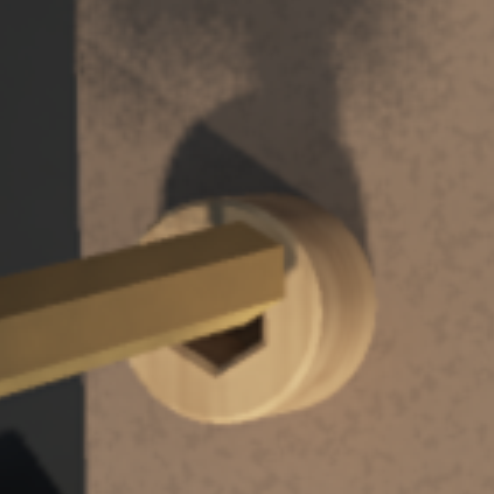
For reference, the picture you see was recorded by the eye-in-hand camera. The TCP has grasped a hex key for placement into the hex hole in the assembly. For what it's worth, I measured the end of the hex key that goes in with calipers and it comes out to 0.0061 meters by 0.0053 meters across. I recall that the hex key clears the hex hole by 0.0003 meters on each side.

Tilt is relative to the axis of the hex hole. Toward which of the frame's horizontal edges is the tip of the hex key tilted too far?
Toward the top edge
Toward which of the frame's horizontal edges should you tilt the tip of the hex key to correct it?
Toward the bottom edge
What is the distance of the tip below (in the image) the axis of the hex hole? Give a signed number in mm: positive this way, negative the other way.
-2
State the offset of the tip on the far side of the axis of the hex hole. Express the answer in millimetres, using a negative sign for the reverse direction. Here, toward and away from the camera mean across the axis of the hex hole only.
-3
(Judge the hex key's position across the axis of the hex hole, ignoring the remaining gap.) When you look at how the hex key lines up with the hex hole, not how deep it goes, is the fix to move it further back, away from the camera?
Yes
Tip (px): [245, 270]
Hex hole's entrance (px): [213, 311]
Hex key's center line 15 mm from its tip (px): [128, 302]
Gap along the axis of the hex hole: 2 mm
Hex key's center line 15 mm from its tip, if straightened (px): [127, 285]
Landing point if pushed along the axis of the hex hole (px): [259, 269]
